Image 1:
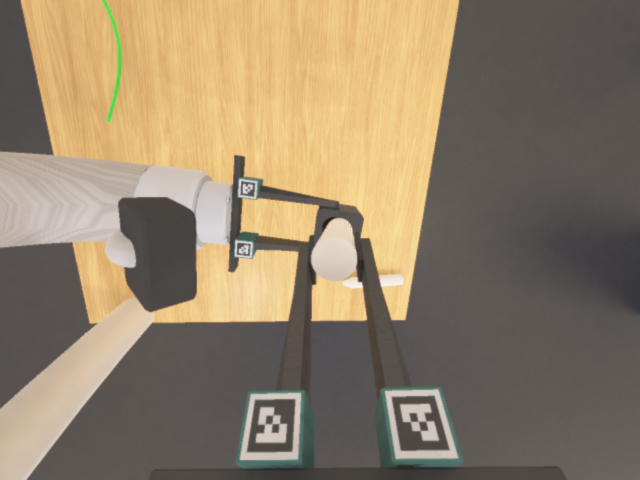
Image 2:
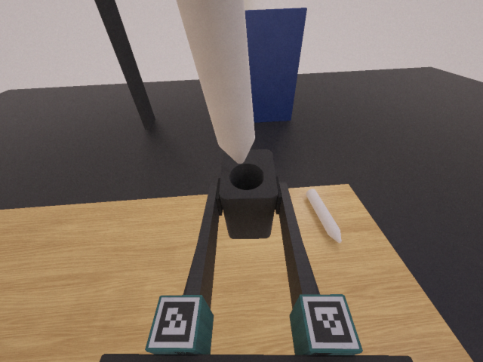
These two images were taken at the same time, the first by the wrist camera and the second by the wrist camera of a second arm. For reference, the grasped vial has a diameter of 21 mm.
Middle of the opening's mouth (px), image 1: [333, 229]
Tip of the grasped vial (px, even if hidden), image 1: [339, 228]
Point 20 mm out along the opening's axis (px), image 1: [334, 234]
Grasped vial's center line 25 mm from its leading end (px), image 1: [338, 232]
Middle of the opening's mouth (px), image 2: [246, 176]
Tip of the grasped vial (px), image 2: [240, 160]
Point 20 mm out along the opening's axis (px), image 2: [245, 153]
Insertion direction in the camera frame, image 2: [0.04, 0.63, 0.77]
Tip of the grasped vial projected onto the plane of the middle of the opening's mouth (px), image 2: [241, 171]
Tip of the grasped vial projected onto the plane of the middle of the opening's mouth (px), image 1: [339, 225]
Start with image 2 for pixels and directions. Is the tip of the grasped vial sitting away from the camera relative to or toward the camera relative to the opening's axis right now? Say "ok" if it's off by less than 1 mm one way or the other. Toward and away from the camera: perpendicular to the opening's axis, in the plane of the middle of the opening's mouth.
Away
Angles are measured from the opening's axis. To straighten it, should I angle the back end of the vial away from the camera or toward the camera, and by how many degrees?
Away from the camera, 4 degrees
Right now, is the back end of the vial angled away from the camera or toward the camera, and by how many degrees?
Toward the camera, 4 degrees
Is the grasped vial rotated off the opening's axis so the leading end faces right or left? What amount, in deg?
4° right
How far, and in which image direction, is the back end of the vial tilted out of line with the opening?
4° to the left
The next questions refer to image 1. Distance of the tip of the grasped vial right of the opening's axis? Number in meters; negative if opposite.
0.005
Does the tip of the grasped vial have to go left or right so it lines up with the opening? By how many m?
0.005 m left
